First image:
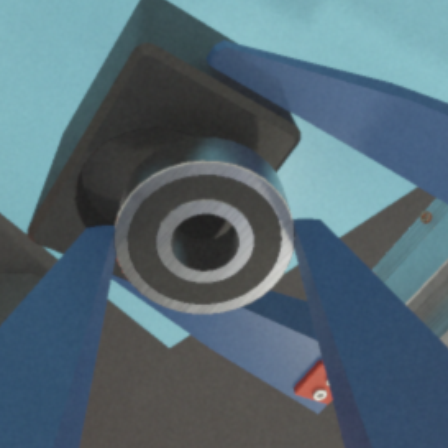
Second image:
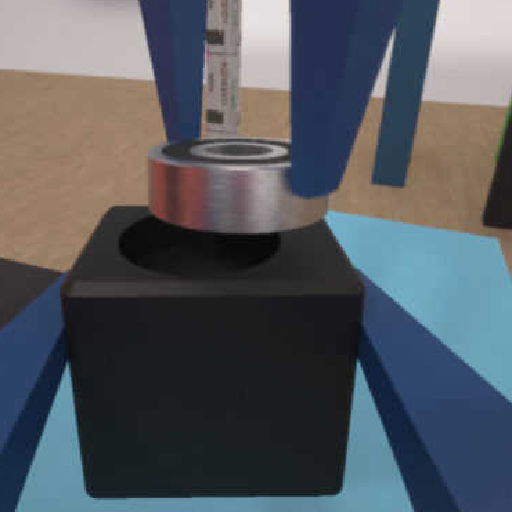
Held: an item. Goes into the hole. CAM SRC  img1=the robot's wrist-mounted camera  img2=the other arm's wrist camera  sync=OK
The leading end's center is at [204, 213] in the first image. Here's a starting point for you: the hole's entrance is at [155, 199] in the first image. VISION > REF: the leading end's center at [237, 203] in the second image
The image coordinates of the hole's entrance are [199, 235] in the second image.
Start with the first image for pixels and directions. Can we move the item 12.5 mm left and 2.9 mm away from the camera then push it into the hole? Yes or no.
No. Swing the item's rear end 3° right and 3° away from the camera, pivoting on its leading end. Then make that move, and push it straight in.

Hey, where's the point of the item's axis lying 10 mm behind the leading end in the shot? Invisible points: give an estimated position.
[205, 236]

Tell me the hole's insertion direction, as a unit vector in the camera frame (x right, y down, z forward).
[-0.10, -0.43, 0.90]

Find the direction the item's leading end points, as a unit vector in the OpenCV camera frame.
[-0.05, -0.39, 0.92]

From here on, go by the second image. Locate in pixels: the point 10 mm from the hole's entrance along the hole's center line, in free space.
[198, 199]

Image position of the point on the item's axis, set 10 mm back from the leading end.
[238, 161]

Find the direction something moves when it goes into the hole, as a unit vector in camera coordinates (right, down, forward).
[0.01, 0.95, 0.32]

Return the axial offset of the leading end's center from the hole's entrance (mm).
12.3 mm

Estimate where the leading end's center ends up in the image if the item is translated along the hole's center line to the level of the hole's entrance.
[237, 250]

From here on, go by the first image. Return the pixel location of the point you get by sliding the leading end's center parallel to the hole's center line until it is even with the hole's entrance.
[201, 187]
